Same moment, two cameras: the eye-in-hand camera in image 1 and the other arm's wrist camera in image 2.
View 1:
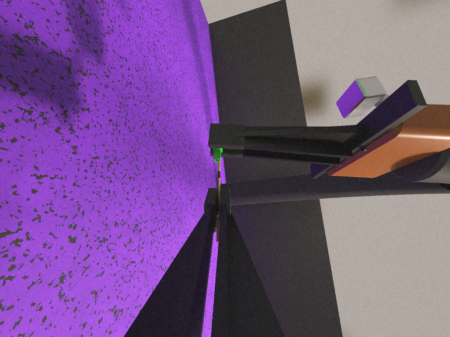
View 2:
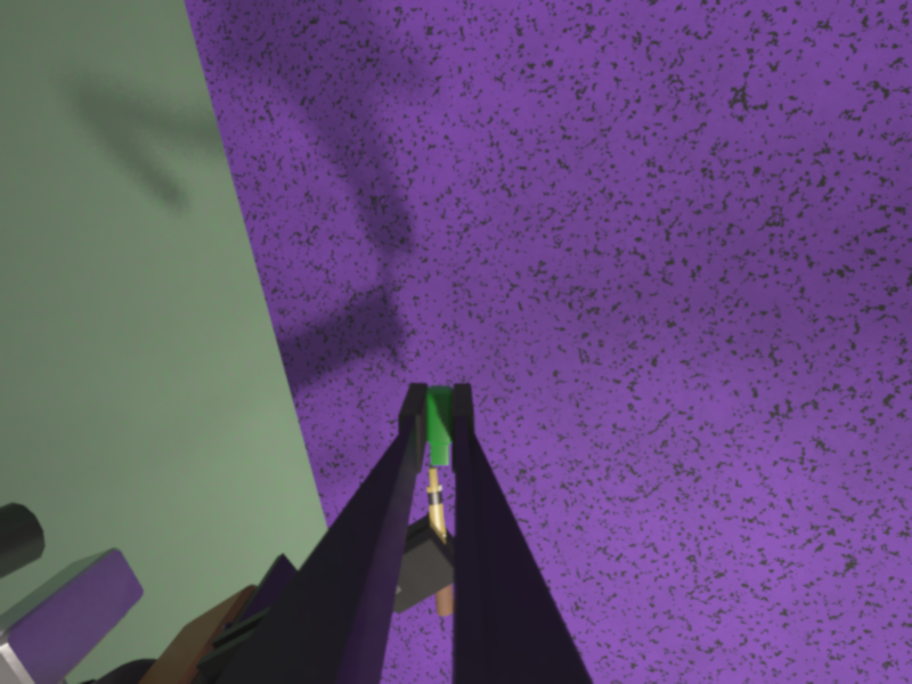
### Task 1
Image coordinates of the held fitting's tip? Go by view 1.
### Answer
(218, 161)

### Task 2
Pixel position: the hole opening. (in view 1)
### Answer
(217, 160)

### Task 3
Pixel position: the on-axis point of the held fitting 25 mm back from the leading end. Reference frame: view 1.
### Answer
(219, 188)

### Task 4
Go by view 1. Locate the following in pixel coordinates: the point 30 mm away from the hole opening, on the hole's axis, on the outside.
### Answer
(216, 192)

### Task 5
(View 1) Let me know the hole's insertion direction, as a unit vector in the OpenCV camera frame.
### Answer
[0.00, -0.93, 0.35]

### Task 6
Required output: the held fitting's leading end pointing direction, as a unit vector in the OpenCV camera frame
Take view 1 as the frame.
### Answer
[-0.01, -0.96, 0.28]

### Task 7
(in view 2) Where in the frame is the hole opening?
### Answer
(439, 461)

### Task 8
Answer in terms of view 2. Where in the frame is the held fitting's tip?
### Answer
(432, 467)

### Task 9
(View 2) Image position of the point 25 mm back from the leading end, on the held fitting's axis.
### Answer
(437, 523)

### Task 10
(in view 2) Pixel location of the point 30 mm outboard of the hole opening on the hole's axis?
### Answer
(440, 526)

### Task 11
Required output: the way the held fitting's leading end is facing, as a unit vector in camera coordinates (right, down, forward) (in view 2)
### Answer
[-0.07, -0.99, -0.15]

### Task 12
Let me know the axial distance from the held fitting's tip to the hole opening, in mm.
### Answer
2

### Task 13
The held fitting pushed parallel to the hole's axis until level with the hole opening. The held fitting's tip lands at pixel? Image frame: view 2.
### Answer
(432, 463)

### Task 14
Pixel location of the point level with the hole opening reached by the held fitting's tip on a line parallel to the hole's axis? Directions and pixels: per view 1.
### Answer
(218, 158)

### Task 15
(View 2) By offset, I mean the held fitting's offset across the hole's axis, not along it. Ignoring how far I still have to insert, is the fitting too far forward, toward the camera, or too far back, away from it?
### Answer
It's too far forward.

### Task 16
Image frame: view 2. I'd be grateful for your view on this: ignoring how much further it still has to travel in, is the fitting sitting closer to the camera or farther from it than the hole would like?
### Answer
closer

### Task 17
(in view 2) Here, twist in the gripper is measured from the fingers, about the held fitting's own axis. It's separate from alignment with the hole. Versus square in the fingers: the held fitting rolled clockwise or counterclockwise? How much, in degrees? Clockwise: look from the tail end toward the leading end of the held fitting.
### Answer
Can't tell exactly from this view: somewhere between 33° clockwise and 27° counterclockwise. A closer look or another angle would help.

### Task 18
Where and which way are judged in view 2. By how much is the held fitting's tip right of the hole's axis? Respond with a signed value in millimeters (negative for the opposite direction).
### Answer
-3

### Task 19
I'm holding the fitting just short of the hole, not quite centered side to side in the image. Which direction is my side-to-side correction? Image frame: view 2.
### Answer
Rightward.

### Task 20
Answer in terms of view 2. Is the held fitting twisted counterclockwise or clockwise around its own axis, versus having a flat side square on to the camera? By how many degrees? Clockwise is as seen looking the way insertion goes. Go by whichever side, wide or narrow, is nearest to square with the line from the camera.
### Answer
Hard to tell from this view: probably between 29° clockwise and 33° counterclockwise. A closer look or another angle would help.

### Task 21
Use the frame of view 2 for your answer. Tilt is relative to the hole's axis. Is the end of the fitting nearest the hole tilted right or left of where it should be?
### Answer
left

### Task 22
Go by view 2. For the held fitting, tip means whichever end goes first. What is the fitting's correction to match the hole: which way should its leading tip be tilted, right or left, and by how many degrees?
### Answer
Right, 4 degrees

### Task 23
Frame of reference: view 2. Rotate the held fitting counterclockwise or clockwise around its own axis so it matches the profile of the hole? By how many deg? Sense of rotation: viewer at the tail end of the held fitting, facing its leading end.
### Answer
Hard to tell from this view: probably between 5° clockwise and 56° counterclockwise. I'd look again from closer, or from another side.
